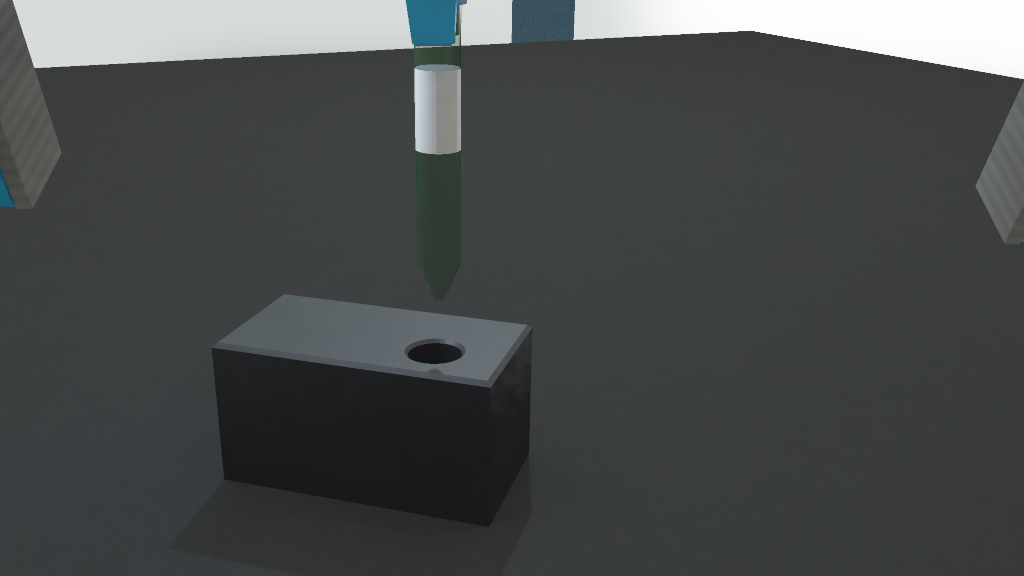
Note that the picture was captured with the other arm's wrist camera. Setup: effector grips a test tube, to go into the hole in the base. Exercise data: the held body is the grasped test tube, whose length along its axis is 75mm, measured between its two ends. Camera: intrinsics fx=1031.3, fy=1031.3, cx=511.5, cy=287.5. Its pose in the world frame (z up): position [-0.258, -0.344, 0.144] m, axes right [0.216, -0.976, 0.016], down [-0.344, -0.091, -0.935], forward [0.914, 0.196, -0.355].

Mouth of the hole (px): (435, 350)
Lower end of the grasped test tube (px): (439, 298)
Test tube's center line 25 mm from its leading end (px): (438, 199)
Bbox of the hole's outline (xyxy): [407, 340, 462, 362]
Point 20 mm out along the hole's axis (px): (434, 274)

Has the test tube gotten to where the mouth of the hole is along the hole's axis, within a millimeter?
No
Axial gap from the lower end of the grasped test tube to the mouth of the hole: 13.9 mm
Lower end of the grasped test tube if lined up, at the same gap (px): (434, 298)
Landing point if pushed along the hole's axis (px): (439, 351)

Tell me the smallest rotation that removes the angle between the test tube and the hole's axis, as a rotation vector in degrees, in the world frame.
[0, 0, 0]

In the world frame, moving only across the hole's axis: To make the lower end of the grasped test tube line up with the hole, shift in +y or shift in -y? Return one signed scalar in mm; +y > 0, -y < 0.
1.1

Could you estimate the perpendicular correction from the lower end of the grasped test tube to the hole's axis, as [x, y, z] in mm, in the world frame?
[-0.1, 1.1, 0.0]

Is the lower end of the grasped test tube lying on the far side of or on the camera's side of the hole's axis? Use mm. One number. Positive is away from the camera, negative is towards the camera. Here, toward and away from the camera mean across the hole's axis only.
-0.2

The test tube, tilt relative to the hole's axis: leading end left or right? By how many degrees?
0°
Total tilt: 0°
